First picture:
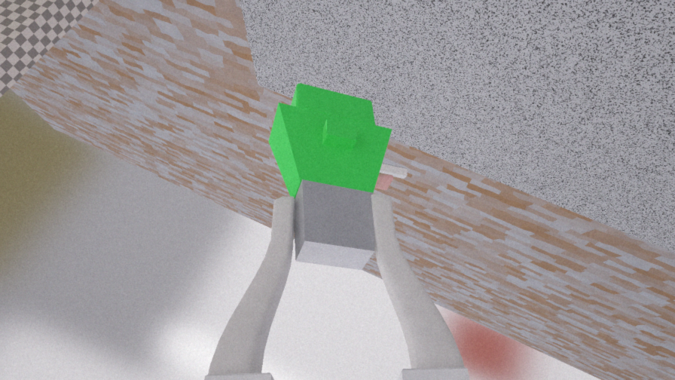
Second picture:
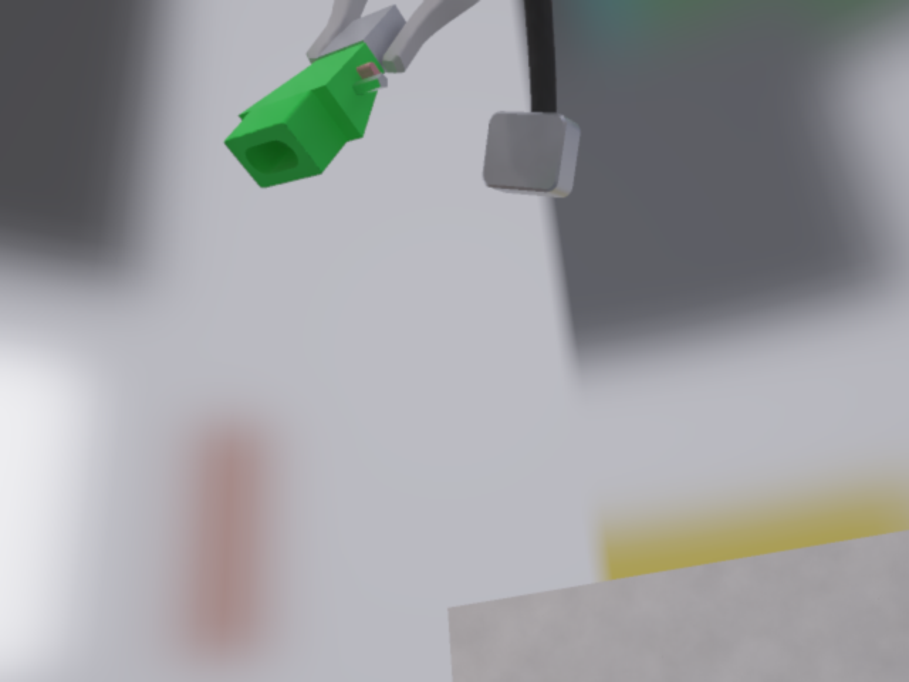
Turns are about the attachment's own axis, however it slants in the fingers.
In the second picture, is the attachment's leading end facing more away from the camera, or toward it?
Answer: Toward
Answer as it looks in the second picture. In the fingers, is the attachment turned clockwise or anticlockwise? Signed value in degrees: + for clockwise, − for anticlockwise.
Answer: -18
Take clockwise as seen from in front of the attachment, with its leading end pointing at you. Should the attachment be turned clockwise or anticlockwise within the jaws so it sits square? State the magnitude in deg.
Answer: Clockwise, 18 deg
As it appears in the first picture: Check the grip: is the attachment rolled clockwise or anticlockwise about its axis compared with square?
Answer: Clockwise
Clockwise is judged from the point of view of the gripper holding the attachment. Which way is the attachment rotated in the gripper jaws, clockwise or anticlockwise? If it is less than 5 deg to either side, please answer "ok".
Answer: Clockwise
